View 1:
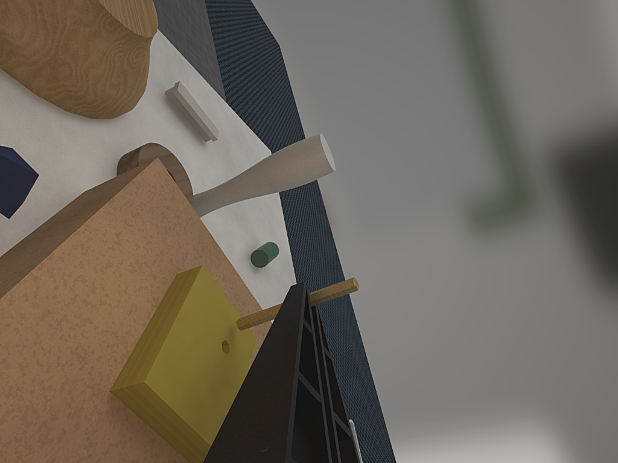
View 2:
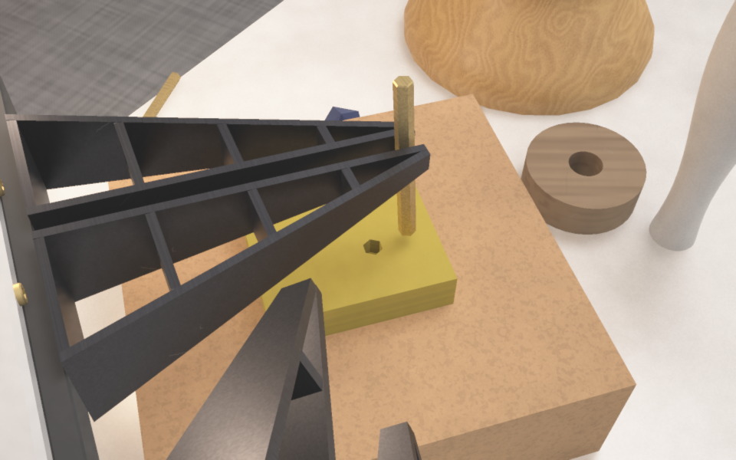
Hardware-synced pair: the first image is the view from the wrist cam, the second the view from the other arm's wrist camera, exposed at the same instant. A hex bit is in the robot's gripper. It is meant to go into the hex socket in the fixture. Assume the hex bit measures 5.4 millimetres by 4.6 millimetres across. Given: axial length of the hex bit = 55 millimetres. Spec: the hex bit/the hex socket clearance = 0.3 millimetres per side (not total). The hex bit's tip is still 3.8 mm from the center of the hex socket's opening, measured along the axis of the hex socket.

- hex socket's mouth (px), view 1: (225, 347)
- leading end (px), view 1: (239, 324)
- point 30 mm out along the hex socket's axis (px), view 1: (291, 328)
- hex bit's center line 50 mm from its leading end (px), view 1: (344, 287)
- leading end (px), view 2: (407, 230)
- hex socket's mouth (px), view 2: (372, 246)
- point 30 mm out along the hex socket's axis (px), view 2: (373, 179)
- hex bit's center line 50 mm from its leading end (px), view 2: (403, 97)
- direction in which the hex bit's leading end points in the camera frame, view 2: [0.06, 0.68, 0.73]
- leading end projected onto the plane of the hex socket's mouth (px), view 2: (406, 238)
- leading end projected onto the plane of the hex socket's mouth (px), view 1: (231, 327)

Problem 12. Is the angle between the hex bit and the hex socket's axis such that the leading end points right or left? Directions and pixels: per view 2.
right

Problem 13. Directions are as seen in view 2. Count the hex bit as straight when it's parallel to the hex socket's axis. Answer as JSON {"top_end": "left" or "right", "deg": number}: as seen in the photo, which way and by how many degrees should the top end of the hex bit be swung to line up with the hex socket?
{"top_end": "right", "deg": 4}

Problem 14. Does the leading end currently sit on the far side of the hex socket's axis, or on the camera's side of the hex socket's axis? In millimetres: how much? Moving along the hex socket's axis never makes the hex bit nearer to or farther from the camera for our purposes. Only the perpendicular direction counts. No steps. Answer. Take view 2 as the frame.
far side, 4 mm

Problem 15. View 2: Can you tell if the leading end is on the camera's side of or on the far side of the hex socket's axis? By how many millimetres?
far side, 4 mm

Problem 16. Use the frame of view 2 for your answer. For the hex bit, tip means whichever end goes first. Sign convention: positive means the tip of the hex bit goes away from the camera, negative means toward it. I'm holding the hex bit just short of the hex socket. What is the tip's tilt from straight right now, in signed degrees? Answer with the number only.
-4
